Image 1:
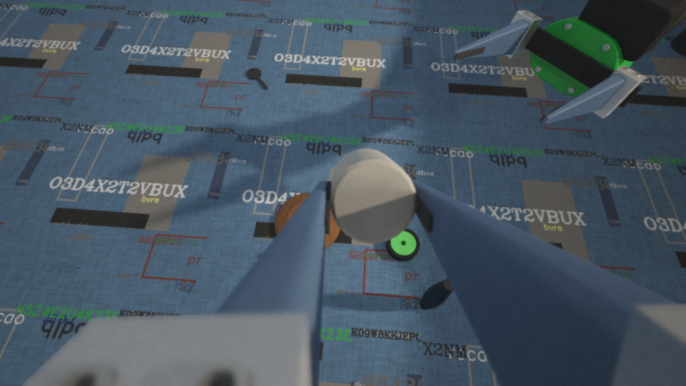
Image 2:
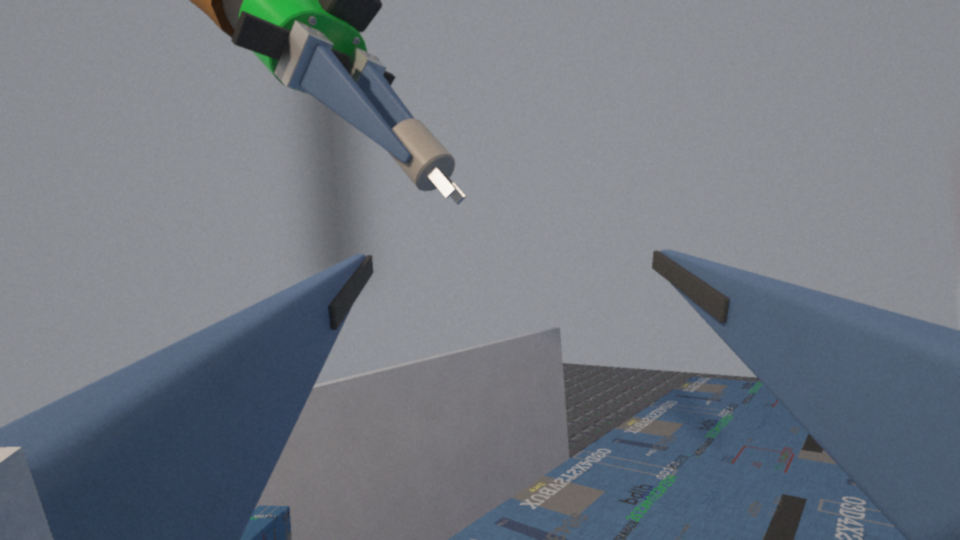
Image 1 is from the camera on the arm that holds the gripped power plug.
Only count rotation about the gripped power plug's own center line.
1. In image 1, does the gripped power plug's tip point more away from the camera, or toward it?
Away
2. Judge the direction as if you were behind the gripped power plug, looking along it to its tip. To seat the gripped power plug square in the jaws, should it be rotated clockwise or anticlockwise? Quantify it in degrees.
15° clockwise
